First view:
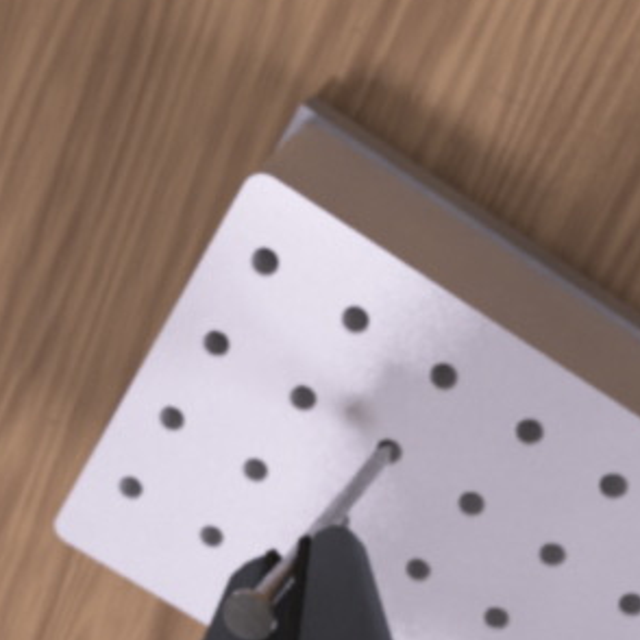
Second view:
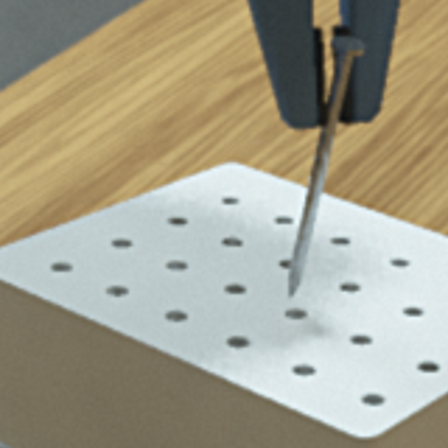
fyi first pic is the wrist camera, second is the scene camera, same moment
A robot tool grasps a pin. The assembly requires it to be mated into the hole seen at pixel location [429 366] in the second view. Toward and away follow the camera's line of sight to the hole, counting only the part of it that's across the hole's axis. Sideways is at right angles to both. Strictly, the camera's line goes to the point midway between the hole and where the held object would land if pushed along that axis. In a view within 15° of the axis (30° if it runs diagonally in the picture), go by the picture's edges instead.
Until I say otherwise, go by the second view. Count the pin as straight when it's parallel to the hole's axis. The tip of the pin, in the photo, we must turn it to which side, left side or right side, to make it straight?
right
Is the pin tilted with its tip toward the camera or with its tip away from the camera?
It's tilted 5° with its tip away from the camera.
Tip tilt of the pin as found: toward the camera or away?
As found, the tip is tilted 5° away from the camera.
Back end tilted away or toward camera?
toward
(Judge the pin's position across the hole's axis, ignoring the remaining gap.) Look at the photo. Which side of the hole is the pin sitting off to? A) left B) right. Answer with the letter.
A
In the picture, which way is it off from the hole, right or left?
left
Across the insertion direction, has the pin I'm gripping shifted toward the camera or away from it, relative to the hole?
It has shifted away from the camera.
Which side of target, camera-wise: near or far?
Far.
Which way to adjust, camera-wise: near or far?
Near.
